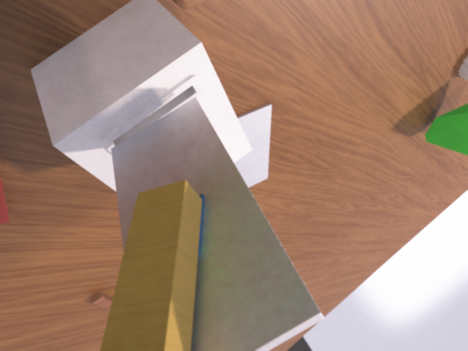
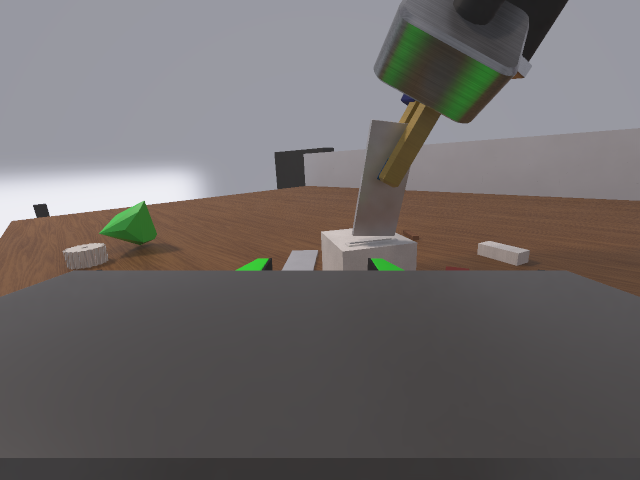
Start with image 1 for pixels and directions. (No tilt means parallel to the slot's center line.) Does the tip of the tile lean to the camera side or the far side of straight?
It leans to the far side, by 10°.

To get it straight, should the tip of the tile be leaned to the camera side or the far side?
Lean it 10° to the camera side.

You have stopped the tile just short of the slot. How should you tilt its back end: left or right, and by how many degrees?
Right, 7°

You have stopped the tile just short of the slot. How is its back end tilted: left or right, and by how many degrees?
Left, 7°

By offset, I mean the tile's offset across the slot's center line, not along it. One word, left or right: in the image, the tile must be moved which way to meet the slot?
right

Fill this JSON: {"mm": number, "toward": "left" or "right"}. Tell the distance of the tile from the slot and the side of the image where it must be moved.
{"mm": 1.3, "toward": "right"}
